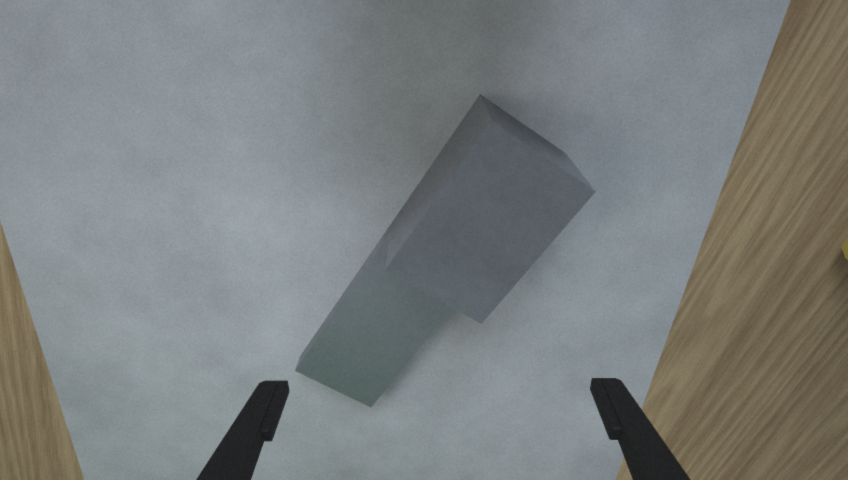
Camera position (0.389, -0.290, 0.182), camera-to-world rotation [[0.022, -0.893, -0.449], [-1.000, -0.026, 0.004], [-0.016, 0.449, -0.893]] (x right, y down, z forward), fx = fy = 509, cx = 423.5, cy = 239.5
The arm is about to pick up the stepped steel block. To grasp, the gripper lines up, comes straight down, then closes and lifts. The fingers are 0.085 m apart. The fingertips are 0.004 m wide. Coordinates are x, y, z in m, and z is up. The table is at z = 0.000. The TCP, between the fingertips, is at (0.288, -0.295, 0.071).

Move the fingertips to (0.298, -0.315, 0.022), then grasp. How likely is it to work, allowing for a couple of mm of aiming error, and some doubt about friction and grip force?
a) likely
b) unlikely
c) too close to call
b

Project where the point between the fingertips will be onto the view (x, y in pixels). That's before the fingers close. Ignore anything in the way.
(494, 267)
